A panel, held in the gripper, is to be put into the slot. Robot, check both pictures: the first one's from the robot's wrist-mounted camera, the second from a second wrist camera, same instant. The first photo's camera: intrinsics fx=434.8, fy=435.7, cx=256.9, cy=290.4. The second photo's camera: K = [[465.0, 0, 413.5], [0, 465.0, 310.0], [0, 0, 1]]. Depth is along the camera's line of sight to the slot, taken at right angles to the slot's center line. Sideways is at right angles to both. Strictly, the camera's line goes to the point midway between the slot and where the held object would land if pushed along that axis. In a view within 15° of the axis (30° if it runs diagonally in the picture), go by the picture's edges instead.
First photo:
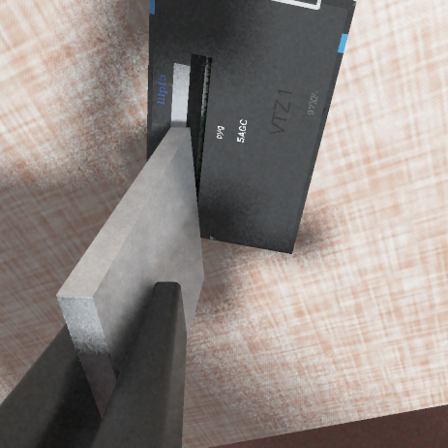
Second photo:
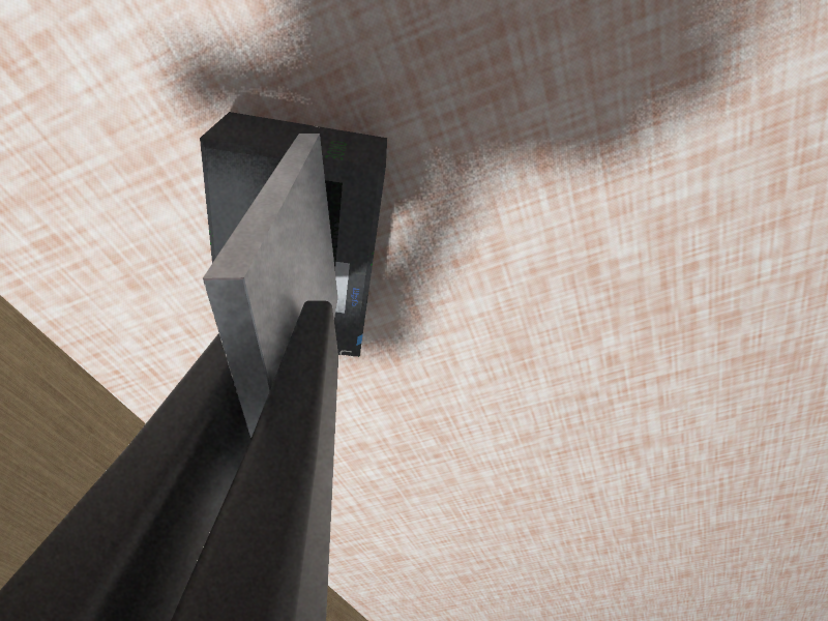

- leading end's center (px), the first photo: (189,210)
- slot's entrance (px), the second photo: (327,256)
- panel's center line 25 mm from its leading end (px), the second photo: (307,264)
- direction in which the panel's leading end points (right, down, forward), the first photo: [0.07, -0.62, 0.78]
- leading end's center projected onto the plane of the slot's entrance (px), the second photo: (324,210)
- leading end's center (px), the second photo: (320,224)

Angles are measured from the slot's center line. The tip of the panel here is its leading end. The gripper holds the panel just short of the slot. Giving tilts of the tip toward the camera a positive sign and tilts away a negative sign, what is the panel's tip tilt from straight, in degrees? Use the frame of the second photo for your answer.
-2°

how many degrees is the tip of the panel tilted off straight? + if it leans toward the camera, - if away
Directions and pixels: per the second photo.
-2°
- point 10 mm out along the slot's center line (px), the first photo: (187,159)

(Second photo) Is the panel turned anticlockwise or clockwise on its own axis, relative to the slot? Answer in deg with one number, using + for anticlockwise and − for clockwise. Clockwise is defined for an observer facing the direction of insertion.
10
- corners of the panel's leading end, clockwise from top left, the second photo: (299,133), (319,133), (338,297), (321,298)

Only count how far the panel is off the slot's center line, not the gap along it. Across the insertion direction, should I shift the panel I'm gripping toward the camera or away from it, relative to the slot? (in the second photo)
I should shift it away from the camera.
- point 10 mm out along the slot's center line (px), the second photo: (323,271)
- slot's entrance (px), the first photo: (193,148)
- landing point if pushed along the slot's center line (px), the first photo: (195,197)
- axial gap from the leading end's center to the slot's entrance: 10.0 mm
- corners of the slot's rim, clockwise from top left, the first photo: (191,53), (212,57), (196,224), (179,221)
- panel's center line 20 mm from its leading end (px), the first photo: (176,244)
